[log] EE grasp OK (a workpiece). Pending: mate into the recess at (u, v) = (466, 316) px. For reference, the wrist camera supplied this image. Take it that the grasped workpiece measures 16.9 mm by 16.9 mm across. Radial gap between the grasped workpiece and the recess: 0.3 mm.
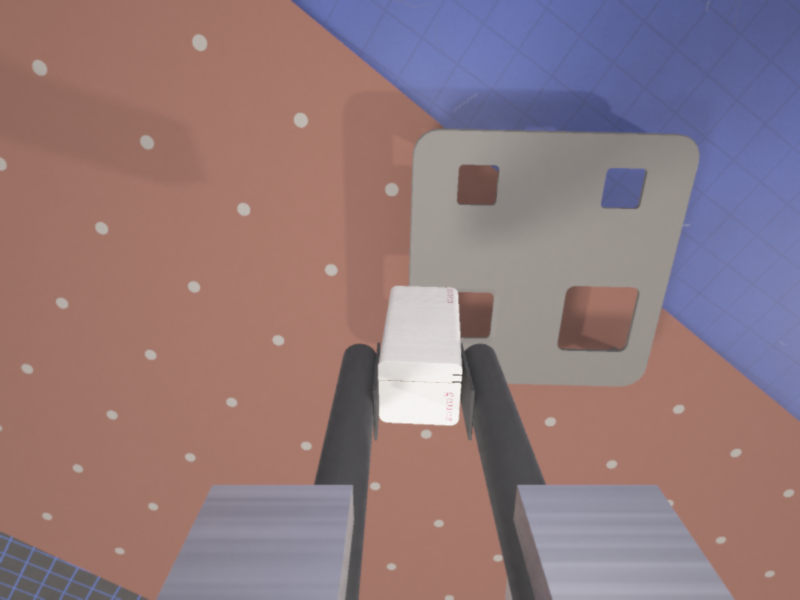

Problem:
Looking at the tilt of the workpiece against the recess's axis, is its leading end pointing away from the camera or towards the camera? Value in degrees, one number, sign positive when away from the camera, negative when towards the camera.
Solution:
-7
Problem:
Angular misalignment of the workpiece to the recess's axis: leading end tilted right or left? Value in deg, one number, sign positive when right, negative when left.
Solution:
+5
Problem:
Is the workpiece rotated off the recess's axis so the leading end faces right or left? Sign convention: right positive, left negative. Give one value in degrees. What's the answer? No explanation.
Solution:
+5
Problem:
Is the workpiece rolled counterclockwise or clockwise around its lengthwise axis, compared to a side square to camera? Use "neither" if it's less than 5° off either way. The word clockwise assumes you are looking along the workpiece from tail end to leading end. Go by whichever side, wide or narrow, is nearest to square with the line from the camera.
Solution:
neither
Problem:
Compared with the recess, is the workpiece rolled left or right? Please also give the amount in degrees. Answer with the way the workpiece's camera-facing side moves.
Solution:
left, 1°
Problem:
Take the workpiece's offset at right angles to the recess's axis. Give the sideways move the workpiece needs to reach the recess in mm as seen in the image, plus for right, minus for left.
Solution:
+13 mm
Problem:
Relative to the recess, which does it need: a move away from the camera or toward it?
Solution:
away
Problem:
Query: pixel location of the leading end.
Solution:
[423, 314]
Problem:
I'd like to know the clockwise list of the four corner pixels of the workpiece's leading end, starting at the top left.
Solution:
[390, 285], [458, 287], [454, 342], [391, 339]
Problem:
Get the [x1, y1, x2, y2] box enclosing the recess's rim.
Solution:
[439, 292, 495, 339]
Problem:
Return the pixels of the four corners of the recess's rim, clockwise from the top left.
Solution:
[442, 292], [495, 293], [490, 339], [439, 338]
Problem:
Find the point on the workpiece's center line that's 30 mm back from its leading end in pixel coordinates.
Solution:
[419, 394]
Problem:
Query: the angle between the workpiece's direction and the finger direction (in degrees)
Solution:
11°
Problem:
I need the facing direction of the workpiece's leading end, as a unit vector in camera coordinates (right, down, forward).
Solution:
[0.07, -0.53, 0.85]
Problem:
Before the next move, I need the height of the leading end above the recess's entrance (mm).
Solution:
37 mm
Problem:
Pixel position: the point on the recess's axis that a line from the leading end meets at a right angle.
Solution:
[481, 375]
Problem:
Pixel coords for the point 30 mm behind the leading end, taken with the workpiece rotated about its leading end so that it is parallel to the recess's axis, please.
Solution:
[427, 377]
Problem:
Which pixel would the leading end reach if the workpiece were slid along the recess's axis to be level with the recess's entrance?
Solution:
[420, 266]
